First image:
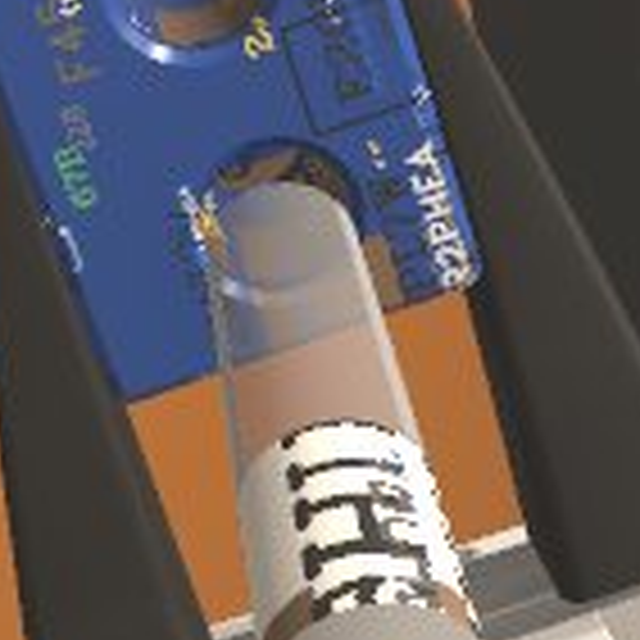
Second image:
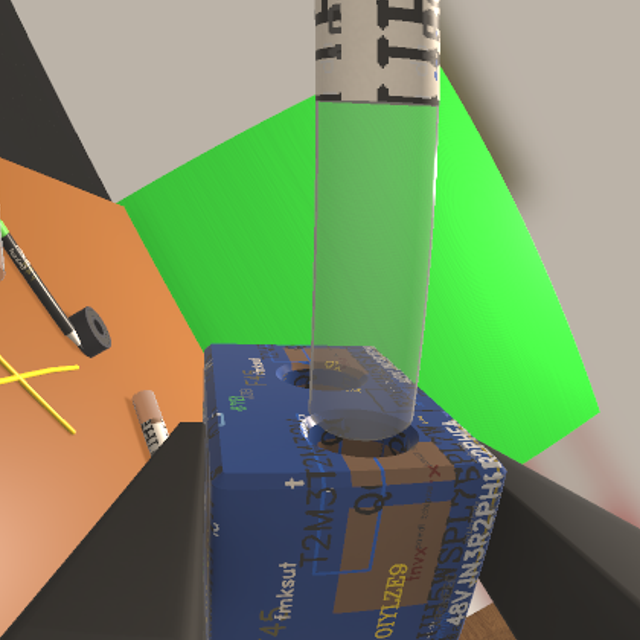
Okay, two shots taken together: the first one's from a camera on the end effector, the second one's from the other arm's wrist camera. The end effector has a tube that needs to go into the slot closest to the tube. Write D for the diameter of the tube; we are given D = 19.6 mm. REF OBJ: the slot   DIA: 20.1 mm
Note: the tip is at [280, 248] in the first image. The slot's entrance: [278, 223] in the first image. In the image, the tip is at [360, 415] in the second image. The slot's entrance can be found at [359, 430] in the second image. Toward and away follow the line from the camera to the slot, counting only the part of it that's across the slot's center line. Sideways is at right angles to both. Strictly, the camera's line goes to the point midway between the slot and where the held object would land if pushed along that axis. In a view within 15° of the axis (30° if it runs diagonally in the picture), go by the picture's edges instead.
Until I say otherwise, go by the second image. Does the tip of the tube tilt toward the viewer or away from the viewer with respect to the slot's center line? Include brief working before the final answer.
If it were straight, the tube would be seen about 69° from end-on
It's seen about 60° from end-on
Its back end leans 69 - 60 = 9° toward the viewer, so its tip points away from the viewer
So: Away
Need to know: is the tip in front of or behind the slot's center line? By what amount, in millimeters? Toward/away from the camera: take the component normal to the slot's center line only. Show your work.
The second image: tip at [360, 415], slot at [359, 430]
The first image: tip at [280, 248], slot at [278, 223]
Let g be the gap along the axis, d the offset away from the second image's camera, and s the offset to the right in the second image
s ≈ -0.2 mm
In the second image it looks 3.0 mm out along the axis: 0.92 g + 0.39 d = 3.0
In the first image it looks 3.1 mm out along the axis: 0.32 g - 0.88 d + 0.35 s = 3.1
Solving: g = 4.1 mm, d = -2.1 mm
So: In front, 2.1 mm
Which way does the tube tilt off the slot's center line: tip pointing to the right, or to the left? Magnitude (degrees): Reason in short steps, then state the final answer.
Tip at [360, 415]
50 mm back along its center line: [376, 137]
If it were straight, that would be at [382, 139]
The difference has a component of 5.6 px to the left
At about 5.99 px/mm, that's 5.6 / 5.99 = 0.9 mm
Its back end leans asin(0.9 / 50) = 1° that way, so its tip points to the right
So: Right, 1°
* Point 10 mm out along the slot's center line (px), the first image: [288, 247]
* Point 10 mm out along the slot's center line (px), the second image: [365, 382]
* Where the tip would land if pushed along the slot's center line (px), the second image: [358, 435]
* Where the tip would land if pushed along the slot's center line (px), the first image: [276, 238]
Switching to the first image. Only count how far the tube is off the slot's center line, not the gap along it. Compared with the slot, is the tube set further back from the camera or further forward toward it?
Further back
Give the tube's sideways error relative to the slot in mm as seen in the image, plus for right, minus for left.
-0.9 mm
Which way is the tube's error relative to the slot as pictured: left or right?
Left
